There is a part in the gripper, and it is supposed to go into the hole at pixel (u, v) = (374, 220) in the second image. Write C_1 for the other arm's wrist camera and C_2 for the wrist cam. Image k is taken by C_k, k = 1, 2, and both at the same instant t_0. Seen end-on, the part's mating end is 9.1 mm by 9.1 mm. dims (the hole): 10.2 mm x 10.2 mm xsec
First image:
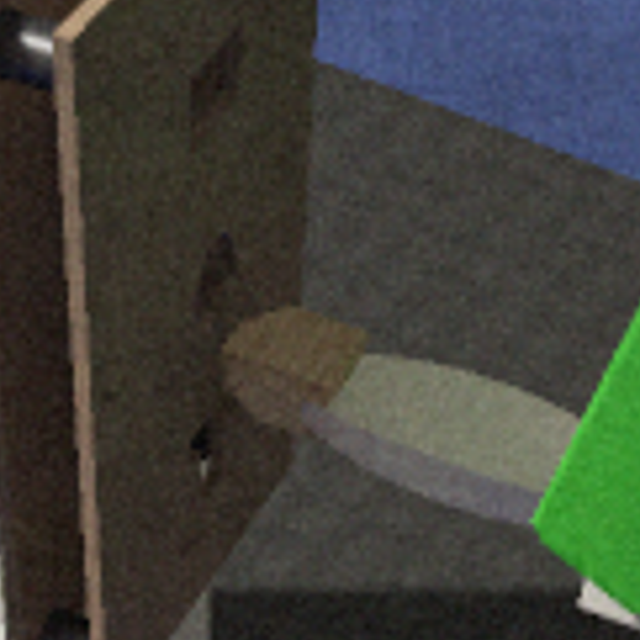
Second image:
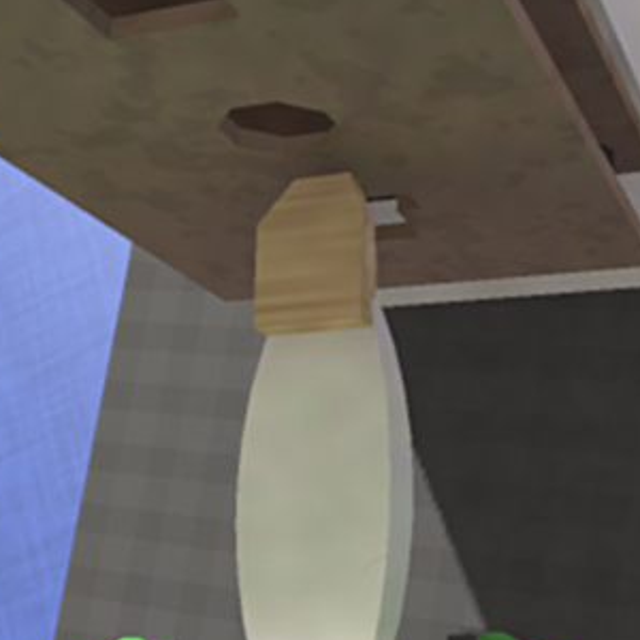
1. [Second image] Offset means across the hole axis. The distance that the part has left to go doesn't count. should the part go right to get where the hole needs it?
yes
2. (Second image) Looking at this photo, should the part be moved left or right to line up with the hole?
It should be moved right.
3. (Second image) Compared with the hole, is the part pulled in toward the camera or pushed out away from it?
Pulled in
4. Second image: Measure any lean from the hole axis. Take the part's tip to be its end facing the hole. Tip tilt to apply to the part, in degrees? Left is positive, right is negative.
-2°
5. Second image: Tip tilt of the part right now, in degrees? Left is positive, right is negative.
+2°
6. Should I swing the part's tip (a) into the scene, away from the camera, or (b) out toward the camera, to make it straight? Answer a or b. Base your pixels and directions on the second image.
a
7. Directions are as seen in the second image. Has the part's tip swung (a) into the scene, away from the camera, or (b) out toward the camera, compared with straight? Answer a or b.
b
